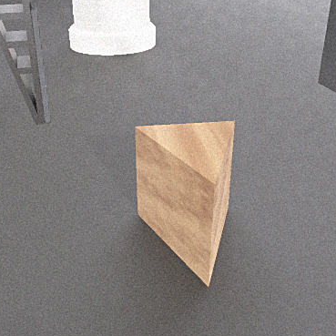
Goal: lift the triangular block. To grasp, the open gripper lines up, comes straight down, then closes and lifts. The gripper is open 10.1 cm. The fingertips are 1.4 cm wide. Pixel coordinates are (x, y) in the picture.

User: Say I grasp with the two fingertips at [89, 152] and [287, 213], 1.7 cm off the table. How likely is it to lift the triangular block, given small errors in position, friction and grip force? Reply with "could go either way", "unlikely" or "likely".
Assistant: could go either way
